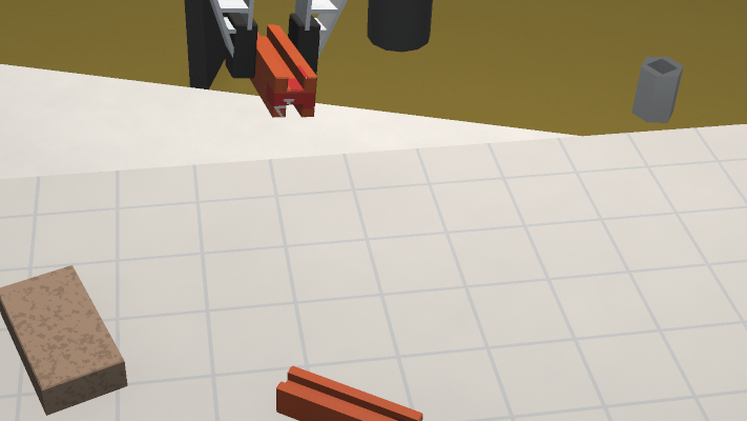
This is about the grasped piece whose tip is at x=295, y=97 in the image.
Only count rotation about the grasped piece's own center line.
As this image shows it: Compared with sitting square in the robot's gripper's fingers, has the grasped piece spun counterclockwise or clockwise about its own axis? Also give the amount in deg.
0 degrees
